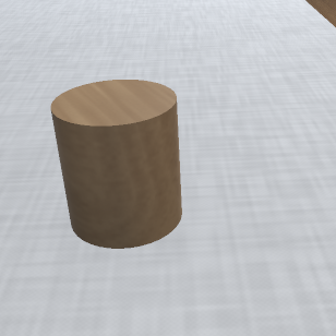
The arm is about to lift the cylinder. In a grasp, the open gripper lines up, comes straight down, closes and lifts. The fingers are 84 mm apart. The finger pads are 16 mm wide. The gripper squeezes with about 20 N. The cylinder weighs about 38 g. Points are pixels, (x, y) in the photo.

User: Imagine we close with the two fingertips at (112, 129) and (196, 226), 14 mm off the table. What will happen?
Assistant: It's held firmly, and lifts cleanly.
